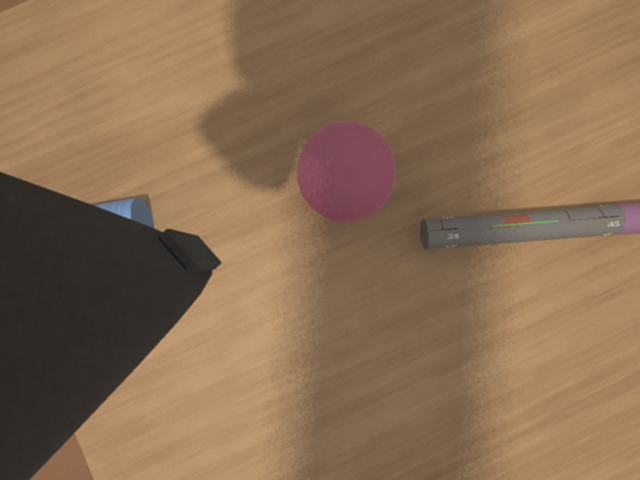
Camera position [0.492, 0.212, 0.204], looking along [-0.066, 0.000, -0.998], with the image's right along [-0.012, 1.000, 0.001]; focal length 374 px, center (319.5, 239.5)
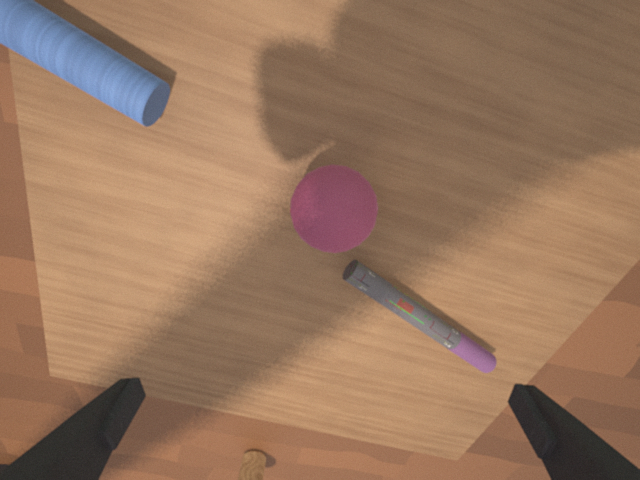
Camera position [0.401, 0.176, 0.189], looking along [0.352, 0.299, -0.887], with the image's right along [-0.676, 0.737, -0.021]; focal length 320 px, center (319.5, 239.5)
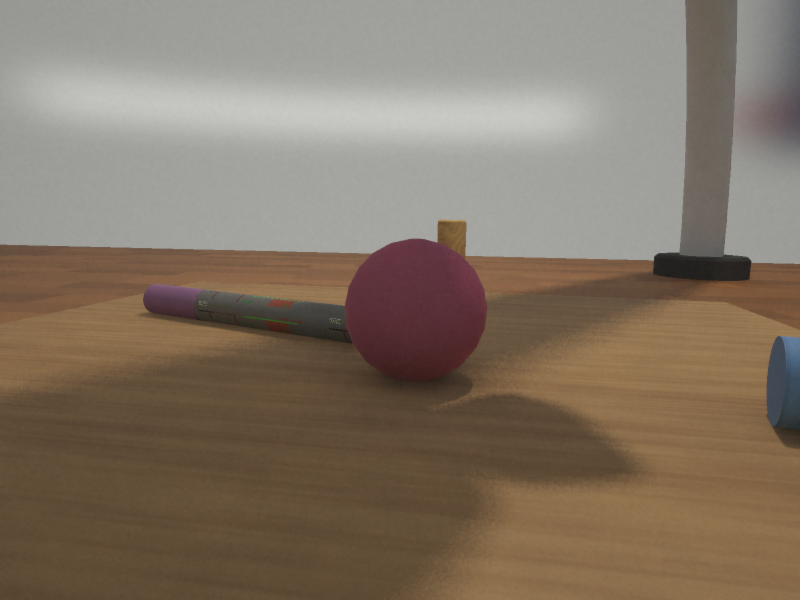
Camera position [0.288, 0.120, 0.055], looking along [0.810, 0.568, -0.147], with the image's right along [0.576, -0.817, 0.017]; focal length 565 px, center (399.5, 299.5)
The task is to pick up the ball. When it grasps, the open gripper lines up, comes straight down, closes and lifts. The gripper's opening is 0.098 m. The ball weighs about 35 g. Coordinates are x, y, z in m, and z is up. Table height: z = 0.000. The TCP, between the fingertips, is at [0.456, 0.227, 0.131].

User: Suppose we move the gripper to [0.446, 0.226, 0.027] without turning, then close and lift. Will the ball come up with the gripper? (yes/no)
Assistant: yes

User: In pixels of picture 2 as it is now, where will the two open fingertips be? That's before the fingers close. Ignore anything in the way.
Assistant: [248, 211] and [428, 213]
